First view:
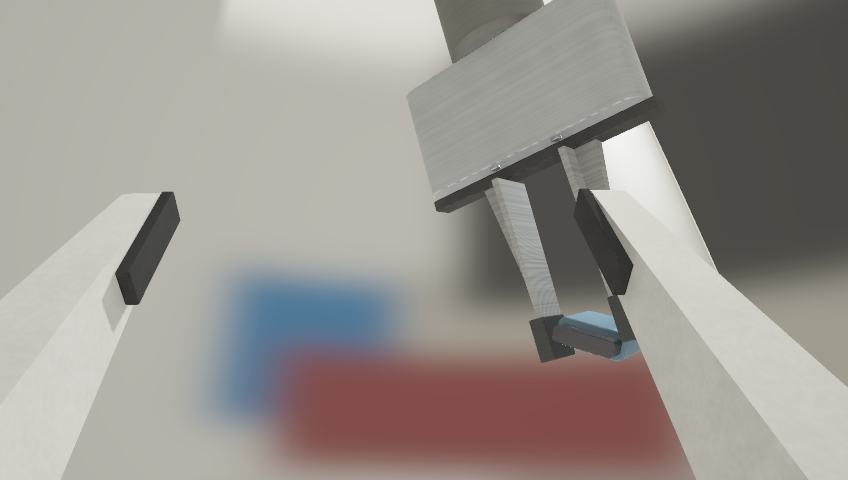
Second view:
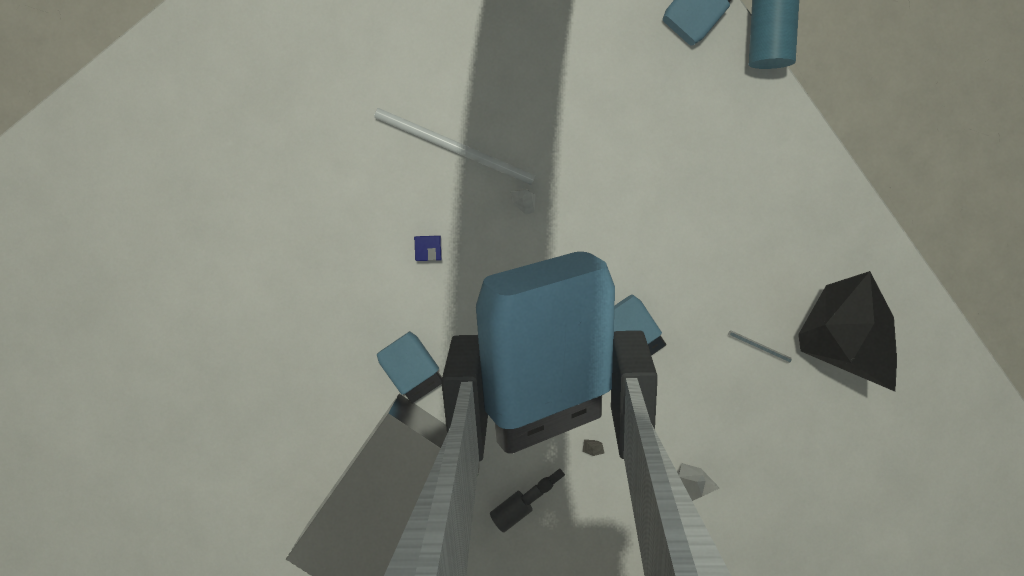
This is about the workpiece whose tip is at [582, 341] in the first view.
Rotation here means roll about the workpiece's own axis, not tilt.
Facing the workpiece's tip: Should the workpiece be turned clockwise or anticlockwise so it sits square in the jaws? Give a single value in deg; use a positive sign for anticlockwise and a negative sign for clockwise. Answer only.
+30
